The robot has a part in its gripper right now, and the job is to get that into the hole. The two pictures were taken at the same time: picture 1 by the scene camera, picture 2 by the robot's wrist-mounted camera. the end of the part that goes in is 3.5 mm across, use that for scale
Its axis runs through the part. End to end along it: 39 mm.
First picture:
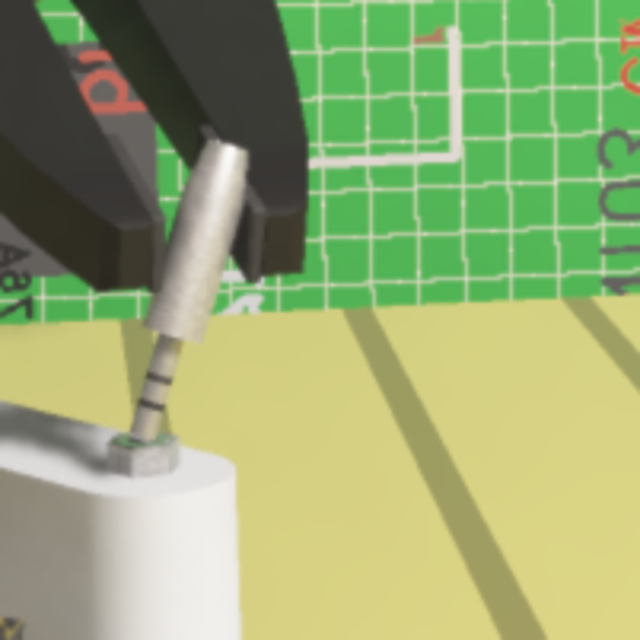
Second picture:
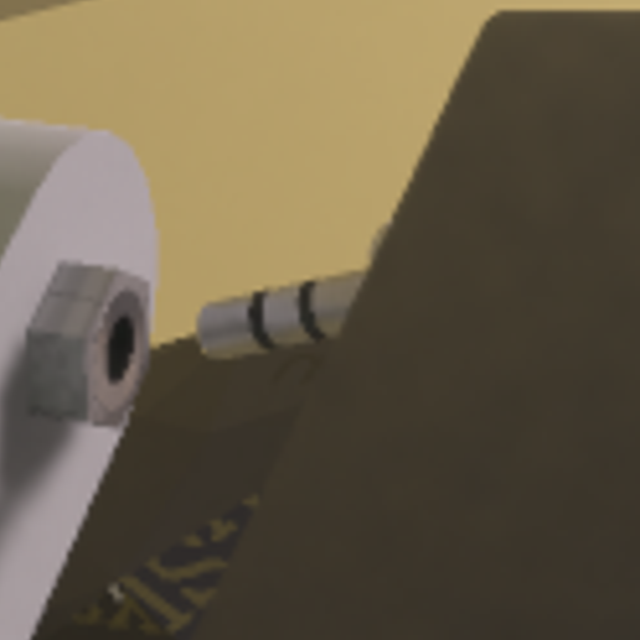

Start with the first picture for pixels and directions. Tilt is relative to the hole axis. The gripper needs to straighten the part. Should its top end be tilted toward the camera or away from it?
toward
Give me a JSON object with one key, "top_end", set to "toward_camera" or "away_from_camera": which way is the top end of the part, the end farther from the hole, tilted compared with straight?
{"top_end": "away_from_camera"}
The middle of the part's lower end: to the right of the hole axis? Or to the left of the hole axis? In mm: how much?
Left, 0.2 mm
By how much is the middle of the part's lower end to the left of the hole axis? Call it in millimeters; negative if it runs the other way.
0.2
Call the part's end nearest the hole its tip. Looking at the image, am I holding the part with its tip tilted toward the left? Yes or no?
Yes
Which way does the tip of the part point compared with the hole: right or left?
Left
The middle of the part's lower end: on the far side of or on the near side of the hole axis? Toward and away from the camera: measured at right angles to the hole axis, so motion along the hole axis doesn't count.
Near side
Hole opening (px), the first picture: (142, 439)
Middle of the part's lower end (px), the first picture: (141, 439)
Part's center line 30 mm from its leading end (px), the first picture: (207, 214)
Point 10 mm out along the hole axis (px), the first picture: (140, 364)
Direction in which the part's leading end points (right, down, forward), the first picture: [-0.29, 0.95, -0.10]
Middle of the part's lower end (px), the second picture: (206, 332)
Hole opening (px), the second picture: (119, 349)
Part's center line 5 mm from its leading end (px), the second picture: (275, 318)
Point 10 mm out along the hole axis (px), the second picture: (276, 372)
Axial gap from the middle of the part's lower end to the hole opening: 2.2 mm
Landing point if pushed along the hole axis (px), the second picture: (173, 328)
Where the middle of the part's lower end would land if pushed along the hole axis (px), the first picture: (141, 456)
